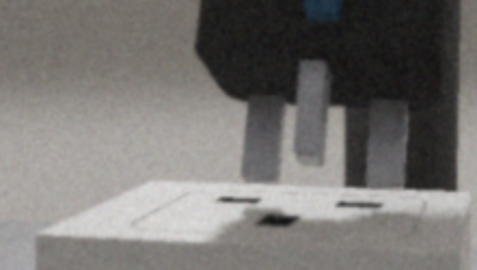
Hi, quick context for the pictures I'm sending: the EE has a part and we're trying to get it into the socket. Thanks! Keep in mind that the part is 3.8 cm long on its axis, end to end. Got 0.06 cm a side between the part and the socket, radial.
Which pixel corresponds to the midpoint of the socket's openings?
(287, 212)

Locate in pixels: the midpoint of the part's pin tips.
(314, 172)

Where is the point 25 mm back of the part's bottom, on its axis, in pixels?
(325, 31)

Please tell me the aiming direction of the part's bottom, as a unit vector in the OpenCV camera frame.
[-0.09, 0.95, -0.31]

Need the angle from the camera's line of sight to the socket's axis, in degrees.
79°

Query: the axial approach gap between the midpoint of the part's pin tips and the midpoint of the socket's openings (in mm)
7 mm

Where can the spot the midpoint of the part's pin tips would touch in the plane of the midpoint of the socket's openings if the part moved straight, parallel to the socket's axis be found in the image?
(314, 216)

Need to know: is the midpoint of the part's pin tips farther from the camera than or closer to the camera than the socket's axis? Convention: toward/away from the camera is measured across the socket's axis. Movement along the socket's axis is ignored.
closer

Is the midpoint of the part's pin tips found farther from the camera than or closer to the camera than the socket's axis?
closer

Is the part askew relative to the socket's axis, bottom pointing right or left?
left

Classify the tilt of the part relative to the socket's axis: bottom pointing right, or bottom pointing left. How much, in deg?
left, 4°

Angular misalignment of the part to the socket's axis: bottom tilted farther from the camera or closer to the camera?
closer

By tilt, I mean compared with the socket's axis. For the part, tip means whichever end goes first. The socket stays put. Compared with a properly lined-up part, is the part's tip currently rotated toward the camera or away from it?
The tip is rotated 21° toward the camera.

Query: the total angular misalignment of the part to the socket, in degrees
22°

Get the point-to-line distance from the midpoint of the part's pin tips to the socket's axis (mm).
6 mm
